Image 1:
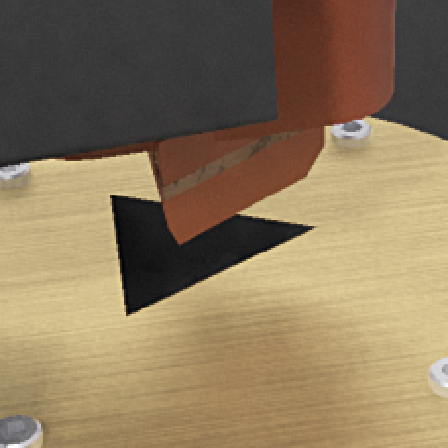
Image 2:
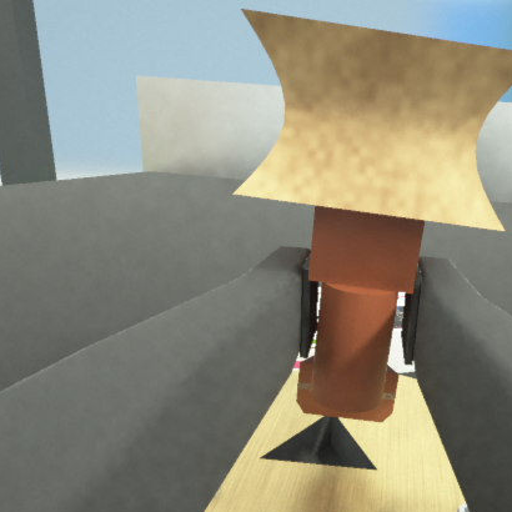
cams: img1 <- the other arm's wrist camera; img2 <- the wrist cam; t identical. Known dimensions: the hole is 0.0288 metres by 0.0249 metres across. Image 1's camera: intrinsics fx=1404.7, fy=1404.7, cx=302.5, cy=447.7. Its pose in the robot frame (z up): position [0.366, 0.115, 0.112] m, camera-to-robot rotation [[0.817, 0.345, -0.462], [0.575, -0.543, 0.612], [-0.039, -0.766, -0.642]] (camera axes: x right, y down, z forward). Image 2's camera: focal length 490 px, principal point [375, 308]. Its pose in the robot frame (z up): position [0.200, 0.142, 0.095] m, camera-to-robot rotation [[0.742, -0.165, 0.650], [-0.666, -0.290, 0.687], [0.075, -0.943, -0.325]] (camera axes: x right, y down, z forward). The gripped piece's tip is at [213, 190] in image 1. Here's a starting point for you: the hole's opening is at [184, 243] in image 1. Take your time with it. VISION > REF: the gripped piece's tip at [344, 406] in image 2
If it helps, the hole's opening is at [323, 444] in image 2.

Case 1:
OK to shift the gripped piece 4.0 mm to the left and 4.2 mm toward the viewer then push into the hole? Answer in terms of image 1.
No. That move goes the wrong way. Swing the gripped piece's top 3° away from the viewer, pivoting on its tip. Turn it 3° clockwise, as seen from its top. Shift the gripped piece 4.0 mm to the left and 4.2 mm away from the viewer. Then slide it straight in.
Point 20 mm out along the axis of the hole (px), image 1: [168, 92]
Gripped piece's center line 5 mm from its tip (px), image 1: [210, 153]
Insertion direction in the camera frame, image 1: [0.04, 0.77, 0.64]
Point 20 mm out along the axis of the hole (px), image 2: [326, 373]
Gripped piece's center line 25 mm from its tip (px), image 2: [356, 315]
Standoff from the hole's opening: 9.3 mm
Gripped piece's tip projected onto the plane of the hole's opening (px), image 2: [342, 437]
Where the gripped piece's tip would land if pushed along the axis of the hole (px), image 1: [219, 258]
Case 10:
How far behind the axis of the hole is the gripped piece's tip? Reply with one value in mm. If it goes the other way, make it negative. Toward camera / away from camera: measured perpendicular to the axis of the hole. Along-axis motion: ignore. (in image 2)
+3.2
